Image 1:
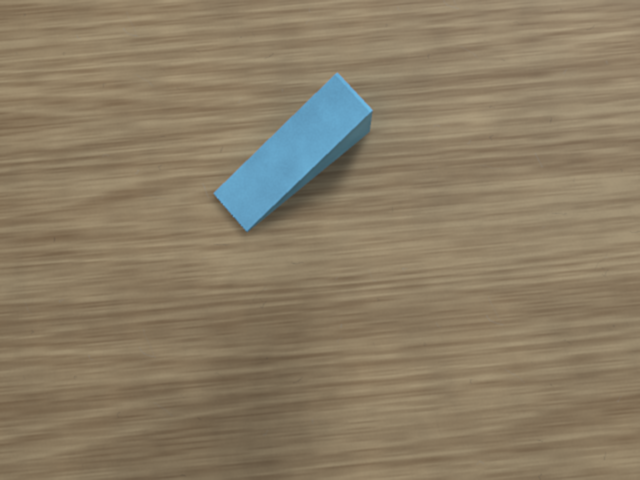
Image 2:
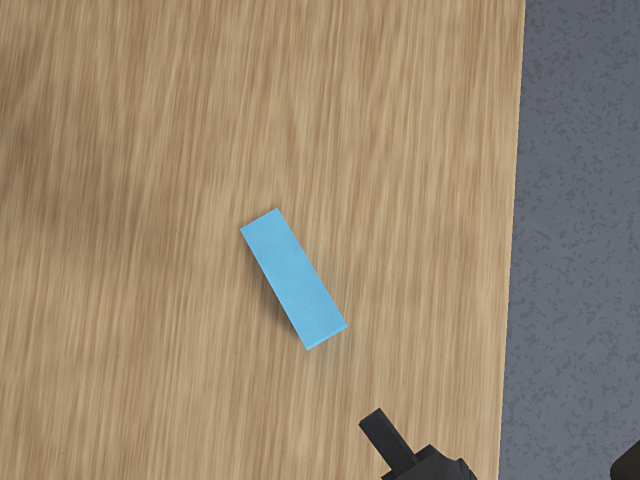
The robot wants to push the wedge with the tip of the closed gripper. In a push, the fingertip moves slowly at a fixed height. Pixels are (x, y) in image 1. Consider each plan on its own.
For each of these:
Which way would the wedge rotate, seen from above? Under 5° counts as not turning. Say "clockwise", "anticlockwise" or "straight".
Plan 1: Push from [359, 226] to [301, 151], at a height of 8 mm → clockwise
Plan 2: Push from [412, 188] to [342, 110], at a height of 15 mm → anticlockwise
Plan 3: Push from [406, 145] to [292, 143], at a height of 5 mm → anticlockwise
